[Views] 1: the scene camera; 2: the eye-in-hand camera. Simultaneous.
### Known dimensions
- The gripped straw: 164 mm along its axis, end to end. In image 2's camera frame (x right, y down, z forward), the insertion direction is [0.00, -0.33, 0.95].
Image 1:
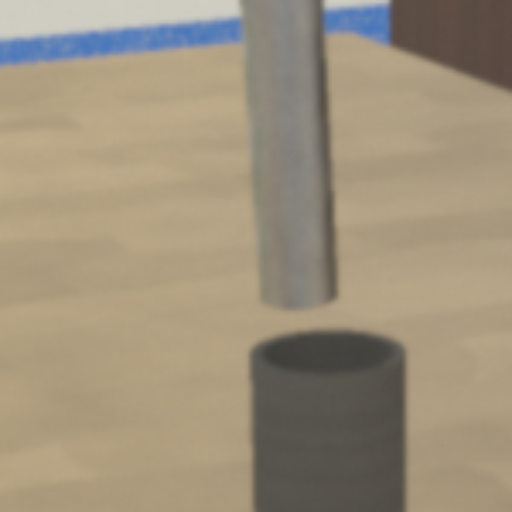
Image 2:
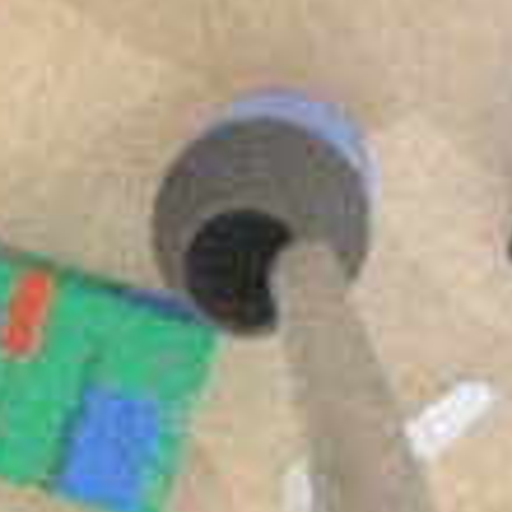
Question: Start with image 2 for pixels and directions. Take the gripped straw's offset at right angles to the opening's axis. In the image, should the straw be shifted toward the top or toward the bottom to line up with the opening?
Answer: Toward the bottom

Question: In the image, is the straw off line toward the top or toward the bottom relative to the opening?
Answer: Toward the top

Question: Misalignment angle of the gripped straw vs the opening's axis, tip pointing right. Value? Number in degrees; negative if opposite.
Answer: -5

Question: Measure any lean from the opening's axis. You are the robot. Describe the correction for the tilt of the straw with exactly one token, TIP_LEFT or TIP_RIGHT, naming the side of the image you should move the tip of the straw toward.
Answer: TIP_RIGHT
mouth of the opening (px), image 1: (327, 352)
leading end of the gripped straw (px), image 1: (299, 295)
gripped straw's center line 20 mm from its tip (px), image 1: (289, 132)
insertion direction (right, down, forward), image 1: [0.02, 0.89, 0.45]
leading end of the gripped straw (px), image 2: (306, 276)
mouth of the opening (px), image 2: (244, 269)
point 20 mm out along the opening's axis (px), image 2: (233, 298)
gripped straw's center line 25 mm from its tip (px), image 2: (317, 314)
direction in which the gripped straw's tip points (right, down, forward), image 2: [-0.09, -0.32, 0.94]
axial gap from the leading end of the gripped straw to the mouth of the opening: 9.7 mm
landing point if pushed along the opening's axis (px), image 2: (309, 262)
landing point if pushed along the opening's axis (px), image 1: (300, 373)

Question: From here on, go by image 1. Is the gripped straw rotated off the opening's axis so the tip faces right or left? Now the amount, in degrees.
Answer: 2 degrees right

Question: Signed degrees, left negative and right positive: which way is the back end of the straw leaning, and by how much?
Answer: -2°

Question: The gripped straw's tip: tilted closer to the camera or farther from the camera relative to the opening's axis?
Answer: farther

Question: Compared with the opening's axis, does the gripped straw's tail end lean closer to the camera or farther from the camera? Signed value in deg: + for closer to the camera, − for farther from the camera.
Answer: +5
